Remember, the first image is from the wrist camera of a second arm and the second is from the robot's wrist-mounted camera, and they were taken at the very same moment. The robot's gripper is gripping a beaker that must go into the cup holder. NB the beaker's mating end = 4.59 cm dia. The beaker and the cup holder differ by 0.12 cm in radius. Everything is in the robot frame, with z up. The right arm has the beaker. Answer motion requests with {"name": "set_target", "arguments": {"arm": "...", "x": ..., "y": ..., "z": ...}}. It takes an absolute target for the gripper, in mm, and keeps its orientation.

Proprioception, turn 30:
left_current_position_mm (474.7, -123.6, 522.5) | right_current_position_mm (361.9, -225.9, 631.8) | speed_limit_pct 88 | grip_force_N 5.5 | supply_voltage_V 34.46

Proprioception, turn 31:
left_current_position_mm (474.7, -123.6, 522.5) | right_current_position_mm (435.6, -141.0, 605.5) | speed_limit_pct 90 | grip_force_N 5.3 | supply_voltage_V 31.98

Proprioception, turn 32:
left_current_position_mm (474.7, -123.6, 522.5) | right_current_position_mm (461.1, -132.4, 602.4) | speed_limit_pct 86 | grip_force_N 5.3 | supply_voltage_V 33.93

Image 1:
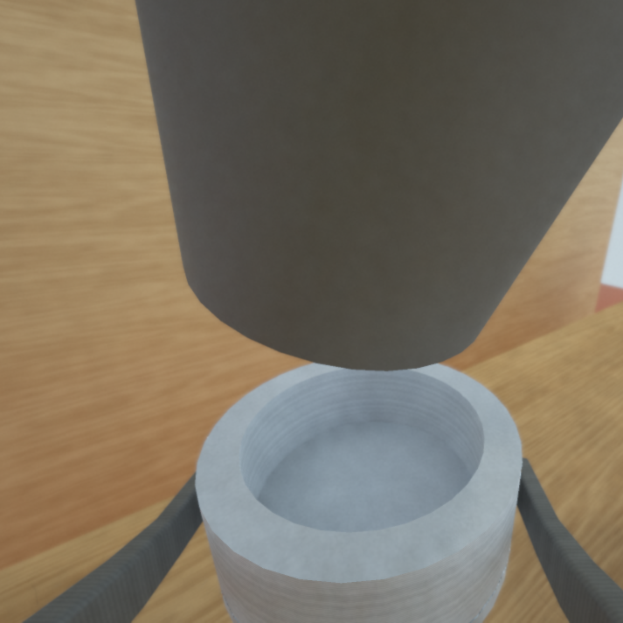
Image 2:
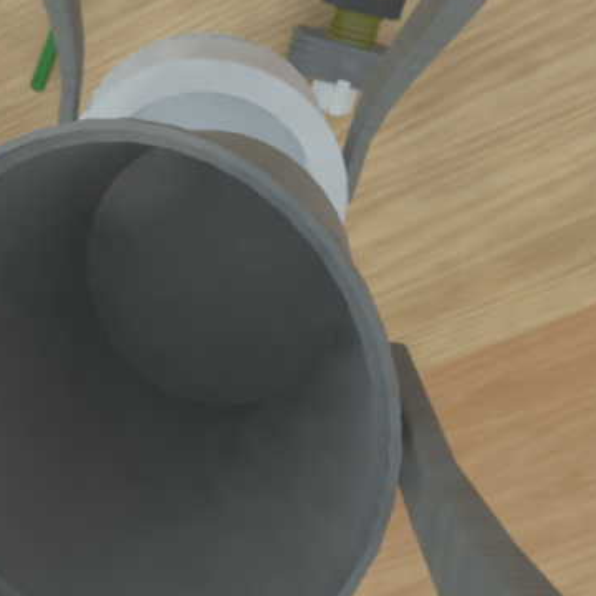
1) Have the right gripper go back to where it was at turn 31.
{"name": "set_target", "arguments": {"arm": "right", "x": 435.6, "y": -141.0, "z": 605.5}}
